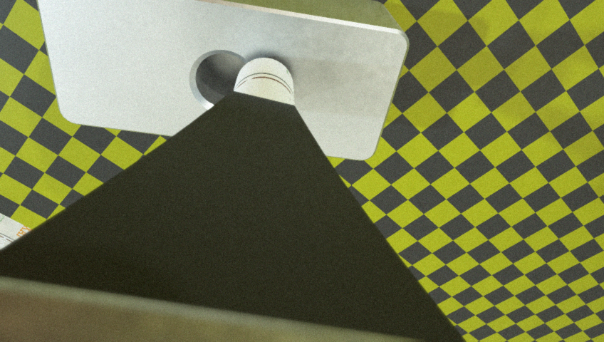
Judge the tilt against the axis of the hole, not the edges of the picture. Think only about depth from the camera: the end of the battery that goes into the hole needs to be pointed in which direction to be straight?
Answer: Toward the camera

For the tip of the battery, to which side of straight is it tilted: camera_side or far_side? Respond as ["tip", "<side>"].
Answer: ["tip", "far_side"]

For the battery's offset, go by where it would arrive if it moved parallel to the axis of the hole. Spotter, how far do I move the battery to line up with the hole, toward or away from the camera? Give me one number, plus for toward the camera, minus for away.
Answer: -5.6 mm

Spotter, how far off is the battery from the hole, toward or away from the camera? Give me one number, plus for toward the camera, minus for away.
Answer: +5.6 mm

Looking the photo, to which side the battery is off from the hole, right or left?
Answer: Right
